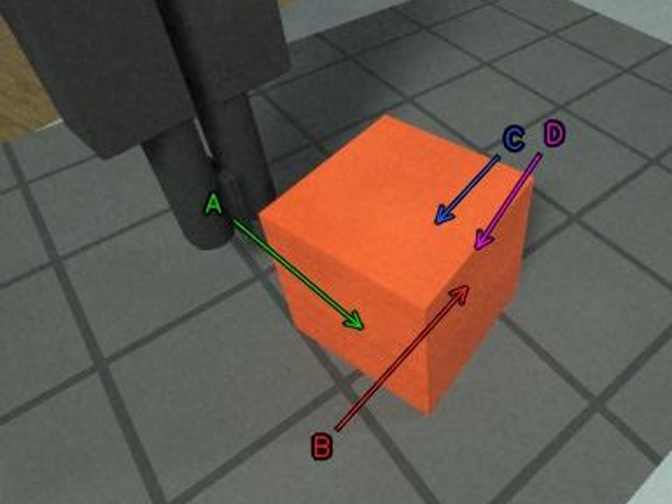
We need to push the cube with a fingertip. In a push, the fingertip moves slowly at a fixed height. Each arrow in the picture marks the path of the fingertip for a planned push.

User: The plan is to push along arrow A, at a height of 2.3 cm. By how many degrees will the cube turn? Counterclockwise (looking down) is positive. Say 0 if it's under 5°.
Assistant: 40
